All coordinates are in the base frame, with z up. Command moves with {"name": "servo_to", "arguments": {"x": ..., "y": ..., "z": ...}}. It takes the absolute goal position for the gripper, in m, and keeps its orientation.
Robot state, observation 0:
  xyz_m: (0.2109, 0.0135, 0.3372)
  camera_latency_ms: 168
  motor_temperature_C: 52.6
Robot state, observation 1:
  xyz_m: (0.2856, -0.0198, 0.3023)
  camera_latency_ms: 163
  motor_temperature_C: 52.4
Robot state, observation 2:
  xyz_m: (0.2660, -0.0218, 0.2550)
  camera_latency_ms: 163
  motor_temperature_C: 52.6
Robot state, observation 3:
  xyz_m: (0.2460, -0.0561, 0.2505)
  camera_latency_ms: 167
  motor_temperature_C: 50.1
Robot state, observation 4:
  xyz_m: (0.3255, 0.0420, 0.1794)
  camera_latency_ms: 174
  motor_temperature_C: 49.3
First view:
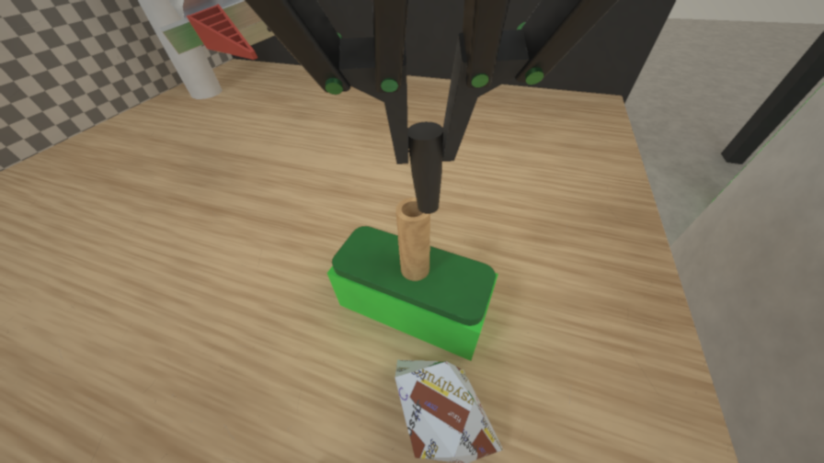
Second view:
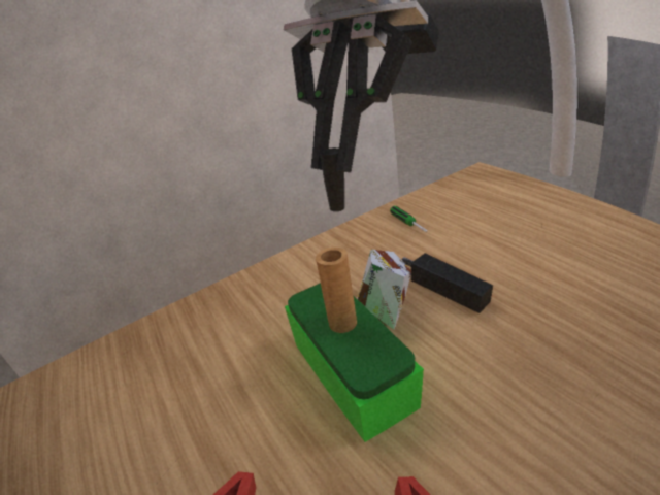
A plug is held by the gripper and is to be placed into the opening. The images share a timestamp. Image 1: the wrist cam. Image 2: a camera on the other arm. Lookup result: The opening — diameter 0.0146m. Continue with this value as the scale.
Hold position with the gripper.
{"name": "servo_to", "arguments": {"x": 0.3255, "y": 0.0420, "z": 0.1794}}

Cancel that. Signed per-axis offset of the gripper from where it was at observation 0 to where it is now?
(0.1146, 0.0285, -0.1578)
